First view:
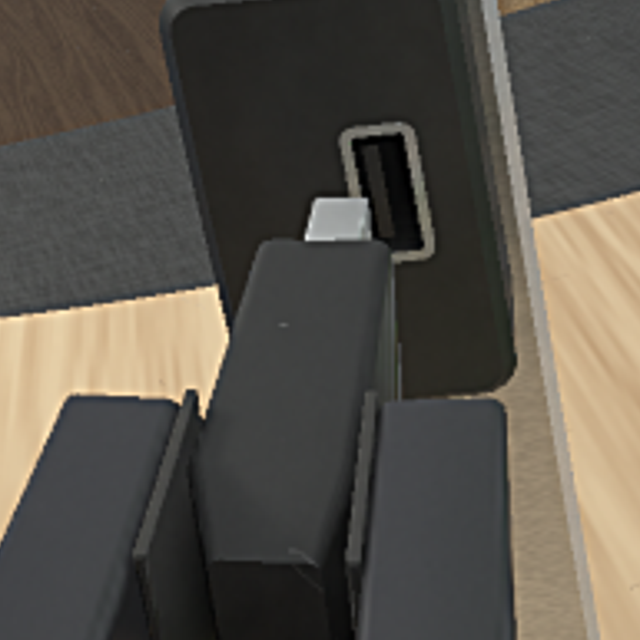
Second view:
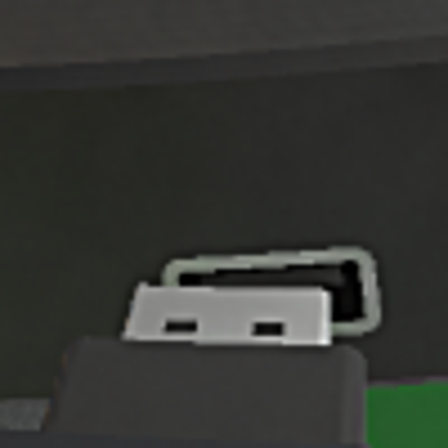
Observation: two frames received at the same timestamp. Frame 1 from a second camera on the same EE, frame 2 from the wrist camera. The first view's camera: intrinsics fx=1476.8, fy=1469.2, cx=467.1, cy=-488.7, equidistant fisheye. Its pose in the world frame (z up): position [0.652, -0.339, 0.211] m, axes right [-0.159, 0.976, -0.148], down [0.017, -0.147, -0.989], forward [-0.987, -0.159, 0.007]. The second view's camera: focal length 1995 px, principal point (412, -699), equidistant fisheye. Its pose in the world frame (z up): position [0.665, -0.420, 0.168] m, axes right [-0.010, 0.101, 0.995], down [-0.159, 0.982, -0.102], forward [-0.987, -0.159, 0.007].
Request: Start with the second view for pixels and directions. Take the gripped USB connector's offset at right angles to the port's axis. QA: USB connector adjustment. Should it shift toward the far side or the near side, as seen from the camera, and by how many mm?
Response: Far side, 2.9 mm
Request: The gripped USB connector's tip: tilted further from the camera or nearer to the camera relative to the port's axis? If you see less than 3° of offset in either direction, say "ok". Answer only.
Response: ok
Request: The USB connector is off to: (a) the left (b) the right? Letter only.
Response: a
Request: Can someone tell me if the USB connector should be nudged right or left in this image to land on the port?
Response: It should be nudged right.
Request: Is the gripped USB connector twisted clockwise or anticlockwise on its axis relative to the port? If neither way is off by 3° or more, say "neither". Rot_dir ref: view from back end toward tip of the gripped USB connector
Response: Clockwise
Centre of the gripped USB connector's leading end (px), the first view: (346, 257)
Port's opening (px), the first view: (388, 194)
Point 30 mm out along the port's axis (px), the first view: (366, 370)
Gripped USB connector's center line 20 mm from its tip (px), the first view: (321, 382)
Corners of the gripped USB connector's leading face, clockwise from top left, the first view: (314, 197), (368, 196), (377, 315), (325, 316)
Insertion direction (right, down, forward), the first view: [0.00, 0.01, 1.00]
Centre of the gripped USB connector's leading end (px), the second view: (233, 317)
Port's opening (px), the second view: (271, 296)
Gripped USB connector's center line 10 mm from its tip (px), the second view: (219, 394)
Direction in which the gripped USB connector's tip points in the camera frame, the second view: [-0.01, 0.02, 1.00]
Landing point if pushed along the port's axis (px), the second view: (242, 255)
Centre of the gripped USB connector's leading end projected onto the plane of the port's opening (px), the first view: (354, 213)
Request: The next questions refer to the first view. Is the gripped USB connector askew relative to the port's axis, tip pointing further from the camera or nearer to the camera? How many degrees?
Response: 0°
